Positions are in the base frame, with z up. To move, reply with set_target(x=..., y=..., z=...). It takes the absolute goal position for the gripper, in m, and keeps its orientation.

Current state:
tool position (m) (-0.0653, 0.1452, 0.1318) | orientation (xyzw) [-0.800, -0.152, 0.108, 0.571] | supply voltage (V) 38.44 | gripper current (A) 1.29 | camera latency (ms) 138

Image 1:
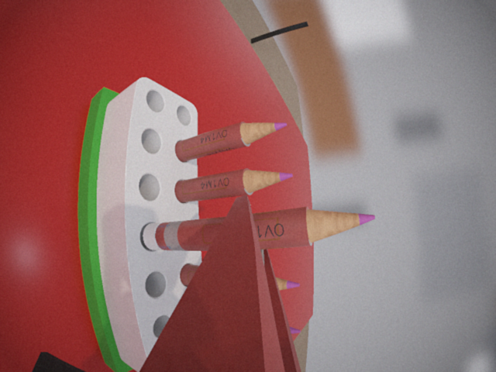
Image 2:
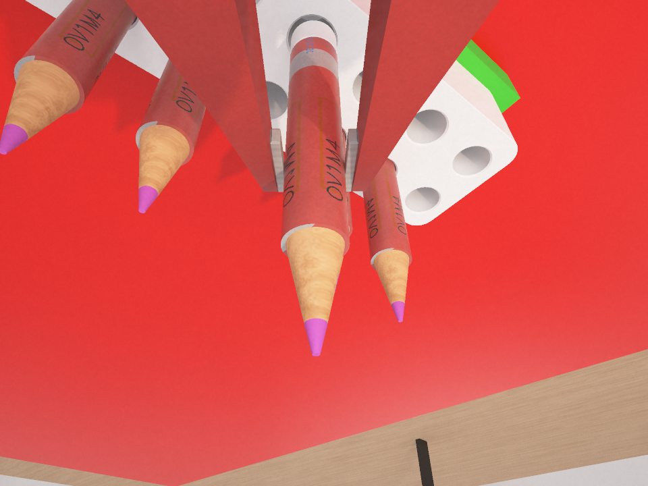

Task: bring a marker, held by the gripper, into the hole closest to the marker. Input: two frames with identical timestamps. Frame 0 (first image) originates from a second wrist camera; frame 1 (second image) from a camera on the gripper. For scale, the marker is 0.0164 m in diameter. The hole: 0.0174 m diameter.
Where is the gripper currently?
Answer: (-0.0653, 0.1452, 0.1318)
